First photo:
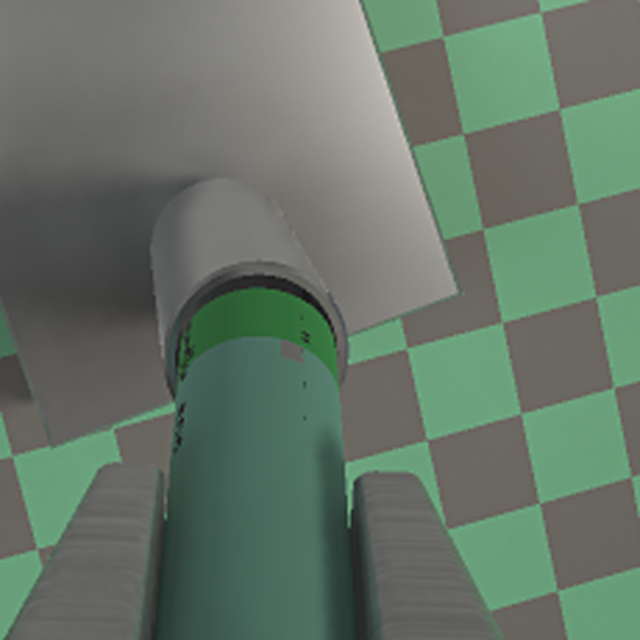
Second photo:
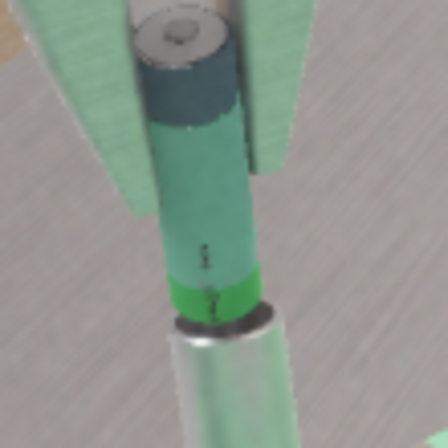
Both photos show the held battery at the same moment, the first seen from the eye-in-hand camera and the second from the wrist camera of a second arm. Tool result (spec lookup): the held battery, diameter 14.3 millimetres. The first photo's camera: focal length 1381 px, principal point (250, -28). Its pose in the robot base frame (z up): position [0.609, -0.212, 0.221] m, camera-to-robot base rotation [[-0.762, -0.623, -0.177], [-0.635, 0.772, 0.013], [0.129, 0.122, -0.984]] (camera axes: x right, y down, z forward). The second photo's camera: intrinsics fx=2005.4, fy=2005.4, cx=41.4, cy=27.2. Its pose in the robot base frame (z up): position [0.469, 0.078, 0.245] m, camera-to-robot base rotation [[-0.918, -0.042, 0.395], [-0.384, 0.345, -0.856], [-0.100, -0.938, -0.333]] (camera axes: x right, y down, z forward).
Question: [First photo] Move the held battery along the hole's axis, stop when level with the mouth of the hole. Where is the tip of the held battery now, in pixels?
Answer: (254, 339)
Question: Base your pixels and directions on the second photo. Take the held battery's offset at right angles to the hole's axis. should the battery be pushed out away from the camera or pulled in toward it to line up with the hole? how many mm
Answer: pulled in toward the camera, 1 mm
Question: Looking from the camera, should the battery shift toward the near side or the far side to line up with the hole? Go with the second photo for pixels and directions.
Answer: Near side
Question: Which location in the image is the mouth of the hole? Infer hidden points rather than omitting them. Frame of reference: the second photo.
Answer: (224, 316)
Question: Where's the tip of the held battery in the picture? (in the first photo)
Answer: (258, 351)
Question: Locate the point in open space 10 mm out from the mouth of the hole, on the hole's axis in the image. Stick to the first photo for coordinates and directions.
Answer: (268, 390)
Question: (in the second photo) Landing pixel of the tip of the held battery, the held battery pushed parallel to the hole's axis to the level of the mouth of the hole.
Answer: (219, 314)
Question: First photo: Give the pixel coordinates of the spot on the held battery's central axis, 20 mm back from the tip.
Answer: (256, 510)
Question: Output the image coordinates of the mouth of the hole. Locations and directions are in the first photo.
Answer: (256, 355)
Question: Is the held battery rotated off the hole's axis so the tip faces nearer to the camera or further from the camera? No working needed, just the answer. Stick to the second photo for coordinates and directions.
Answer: Further
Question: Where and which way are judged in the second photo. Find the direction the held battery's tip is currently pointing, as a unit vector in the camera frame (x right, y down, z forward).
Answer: [0.15, 0.80, 0.58]
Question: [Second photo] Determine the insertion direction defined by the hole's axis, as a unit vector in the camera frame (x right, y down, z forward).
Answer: [0.16, 0.95, 0.26]
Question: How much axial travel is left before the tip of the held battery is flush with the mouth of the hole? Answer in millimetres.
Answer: 4 mm
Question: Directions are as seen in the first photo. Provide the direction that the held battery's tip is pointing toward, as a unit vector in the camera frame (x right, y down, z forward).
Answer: [0.01, -0.37, 0.93]
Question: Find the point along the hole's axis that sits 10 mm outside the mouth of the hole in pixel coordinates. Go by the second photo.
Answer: (215, 257)
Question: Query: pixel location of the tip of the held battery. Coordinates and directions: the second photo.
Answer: (216, 292)
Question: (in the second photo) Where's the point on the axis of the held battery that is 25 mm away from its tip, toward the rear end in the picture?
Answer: (199, 169)
